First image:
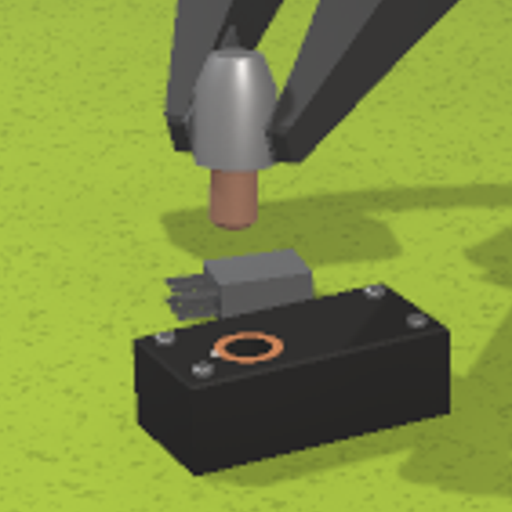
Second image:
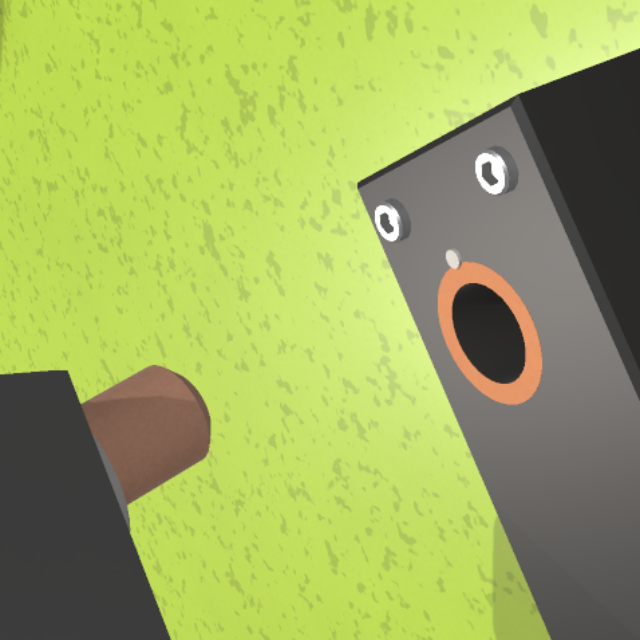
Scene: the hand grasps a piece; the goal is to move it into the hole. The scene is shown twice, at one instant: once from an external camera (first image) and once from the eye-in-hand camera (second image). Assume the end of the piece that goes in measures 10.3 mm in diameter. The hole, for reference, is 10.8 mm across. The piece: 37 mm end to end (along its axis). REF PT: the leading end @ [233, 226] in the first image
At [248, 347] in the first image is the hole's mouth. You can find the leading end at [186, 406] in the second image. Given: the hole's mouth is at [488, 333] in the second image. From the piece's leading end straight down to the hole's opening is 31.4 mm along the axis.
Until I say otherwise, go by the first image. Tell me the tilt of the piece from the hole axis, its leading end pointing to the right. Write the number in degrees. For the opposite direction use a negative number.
-3.0

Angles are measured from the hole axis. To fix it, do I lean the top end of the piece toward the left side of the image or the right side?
Left side

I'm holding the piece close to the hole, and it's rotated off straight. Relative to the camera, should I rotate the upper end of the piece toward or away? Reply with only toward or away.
toward

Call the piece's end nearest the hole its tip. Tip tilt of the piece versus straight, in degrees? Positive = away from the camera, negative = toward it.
-7.9°

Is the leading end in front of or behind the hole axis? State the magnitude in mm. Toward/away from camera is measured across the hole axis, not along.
6.2 mm in front

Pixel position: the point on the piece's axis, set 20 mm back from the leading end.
[235, 134]

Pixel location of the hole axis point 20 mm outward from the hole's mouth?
[245, 263]

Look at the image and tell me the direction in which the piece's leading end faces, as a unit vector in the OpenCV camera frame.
[-0.02, 0.97, 0.24]

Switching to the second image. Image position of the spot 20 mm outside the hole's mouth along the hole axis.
[324, 405]

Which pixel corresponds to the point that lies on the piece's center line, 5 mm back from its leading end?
[146, 429]

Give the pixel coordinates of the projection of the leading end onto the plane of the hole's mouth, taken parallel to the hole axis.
[444, 297]

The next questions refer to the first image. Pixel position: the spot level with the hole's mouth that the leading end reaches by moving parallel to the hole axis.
[237, 359]

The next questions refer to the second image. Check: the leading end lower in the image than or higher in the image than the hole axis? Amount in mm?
5.1 mm higher

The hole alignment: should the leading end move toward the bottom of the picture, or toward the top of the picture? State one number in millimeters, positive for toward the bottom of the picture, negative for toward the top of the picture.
5.1

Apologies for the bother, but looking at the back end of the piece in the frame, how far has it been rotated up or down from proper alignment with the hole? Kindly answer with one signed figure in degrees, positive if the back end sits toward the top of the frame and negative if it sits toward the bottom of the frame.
-6.4°
